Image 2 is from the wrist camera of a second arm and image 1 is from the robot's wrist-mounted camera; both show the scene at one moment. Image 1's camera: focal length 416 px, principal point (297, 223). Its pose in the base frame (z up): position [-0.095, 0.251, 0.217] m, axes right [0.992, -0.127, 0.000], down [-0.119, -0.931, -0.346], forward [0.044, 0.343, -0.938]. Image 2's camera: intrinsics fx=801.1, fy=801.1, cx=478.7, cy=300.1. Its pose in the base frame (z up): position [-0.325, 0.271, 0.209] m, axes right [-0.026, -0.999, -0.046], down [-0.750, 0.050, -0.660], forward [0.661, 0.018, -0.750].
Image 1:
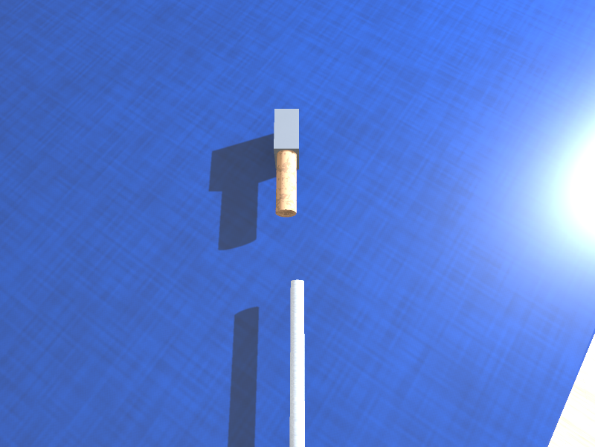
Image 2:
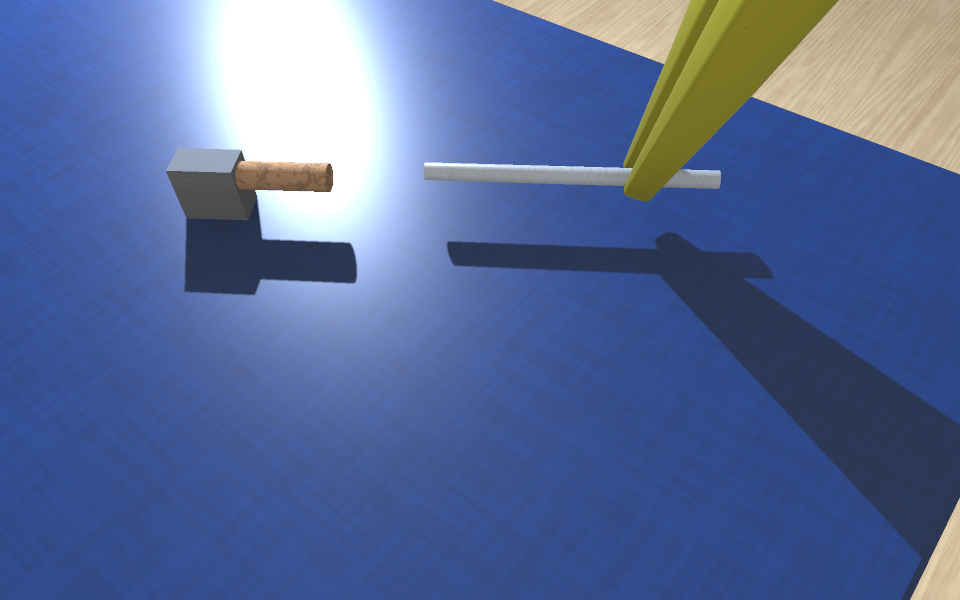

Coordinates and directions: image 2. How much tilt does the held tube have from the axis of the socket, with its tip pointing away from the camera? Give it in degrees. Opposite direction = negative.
0
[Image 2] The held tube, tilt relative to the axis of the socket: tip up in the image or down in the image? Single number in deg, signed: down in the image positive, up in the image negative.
0
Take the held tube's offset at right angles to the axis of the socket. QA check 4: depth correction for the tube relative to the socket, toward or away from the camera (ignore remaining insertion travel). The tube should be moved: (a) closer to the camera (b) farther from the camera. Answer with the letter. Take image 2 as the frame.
a
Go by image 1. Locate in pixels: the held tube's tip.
(297, 281)
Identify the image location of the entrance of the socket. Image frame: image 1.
(286, 213)
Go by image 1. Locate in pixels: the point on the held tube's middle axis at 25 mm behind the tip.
(297, 334)
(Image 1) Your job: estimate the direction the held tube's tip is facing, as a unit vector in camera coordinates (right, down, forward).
[0.00, -0.94, 0.35]
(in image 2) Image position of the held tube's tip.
(425, 171)
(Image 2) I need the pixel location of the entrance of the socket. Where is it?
(329, 177)
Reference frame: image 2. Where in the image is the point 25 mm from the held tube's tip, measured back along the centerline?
(491, 173)
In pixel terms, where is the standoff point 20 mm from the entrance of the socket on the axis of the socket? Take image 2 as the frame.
(381, 179)
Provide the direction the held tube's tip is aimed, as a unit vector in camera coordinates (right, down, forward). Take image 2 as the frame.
[-0.99, -0.05, 0.10]
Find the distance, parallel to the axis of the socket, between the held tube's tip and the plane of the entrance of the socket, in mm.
35.5 mm
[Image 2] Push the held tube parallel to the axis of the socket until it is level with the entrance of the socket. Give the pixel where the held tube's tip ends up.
(333, 168)
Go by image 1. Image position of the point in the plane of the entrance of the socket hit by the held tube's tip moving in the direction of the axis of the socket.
(297, 213)
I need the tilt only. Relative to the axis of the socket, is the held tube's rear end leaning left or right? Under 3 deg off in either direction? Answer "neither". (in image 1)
neither
